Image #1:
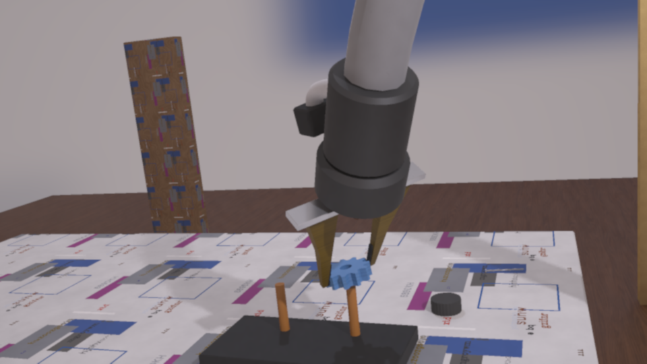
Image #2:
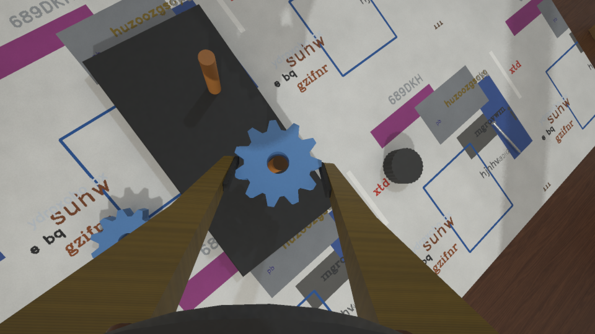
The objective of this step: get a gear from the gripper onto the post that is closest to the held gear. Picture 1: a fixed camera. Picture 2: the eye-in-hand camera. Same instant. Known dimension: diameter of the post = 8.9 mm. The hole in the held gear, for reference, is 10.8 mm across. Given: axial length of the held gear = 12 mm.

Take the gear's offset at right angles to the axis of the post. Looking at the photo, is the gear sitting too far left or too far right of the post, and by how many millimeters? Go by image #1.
Too far left, 1 mm
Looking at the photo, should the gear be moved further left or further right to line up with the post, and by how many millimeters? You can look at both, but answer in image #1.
Further right, 1 mm
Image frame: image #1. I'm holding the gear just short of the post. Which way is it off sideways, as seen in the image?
Left.
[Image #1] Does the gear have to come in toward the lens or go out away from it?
out
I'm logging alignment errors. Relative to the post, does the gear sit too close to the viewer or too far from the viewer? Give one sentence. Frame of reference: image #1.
It sits too close to the viewer.
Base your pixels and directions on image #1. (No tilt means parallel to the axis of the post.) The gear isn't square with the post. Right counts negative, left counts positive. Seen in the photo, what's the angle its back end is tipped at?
8°
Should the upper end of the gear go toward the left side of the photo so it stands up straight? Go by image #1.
No
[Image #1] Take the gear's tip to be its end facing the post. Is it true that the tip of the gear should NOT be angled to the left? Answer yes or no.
no
